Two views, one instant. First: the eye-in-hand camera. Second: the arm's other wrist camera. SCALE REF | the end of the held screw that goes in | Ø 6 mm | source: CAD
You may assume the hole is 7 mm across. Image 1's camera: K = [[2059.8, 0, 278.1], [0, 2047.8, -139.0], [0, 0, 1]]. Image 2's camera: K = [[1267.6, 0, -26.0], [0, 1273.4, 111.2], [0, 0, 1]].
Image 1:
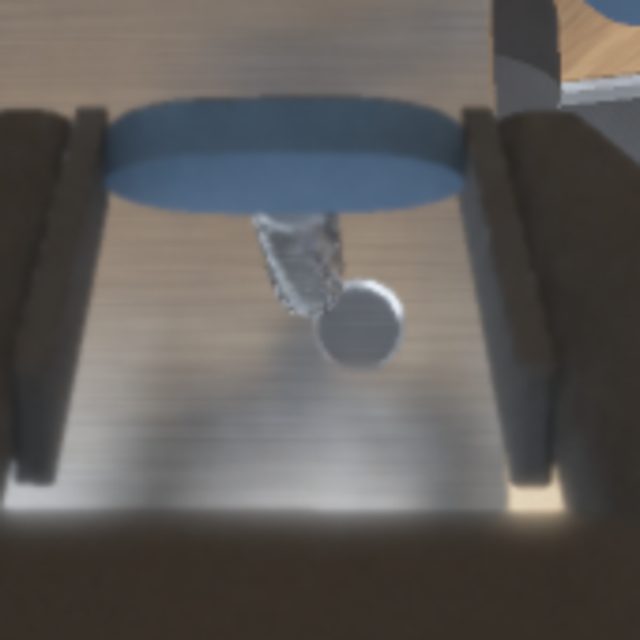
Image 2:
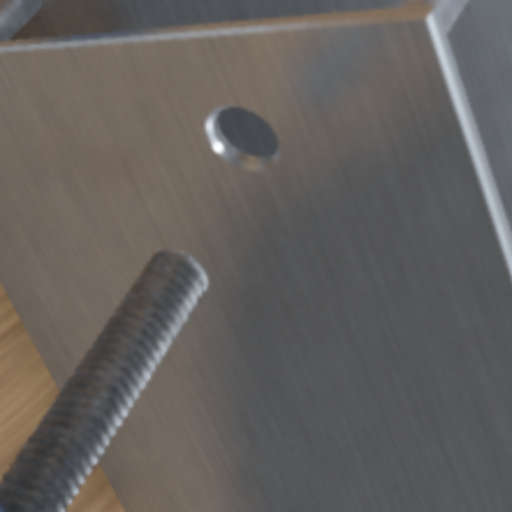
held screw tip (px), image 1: (308, 280)
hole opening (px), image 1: (358, 325)
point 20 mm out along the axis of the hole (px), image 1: (362, 276)
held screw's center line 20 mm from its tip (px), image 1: (297, 224)
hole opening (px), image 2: (242, 138)
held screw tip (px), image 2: (180, 270)
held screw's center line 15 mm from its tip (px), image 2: (104, 387)
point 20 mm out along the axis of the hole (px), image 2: (145, 270)
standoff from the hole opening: 15.0 mm
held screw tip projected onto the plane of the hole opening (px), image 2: (250, 172)
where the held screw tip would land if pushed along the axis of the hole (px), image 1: (309, 316)
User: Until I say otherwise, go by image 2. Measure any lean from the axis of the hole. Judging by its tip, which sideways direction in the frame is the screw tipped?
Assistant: Left
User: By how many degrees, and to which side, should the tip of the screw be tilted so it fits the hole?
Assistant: 2° to the right
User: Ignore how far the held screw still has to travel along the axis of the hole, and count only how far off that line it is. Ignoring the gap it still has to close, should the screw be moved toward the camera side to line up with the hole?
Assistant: Yes
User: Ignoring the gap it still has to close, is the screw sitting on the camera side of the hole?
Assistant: No
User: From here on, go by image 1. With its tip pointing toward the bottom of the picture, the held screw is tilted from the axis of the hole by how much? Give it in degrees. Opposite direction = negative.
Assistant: -1
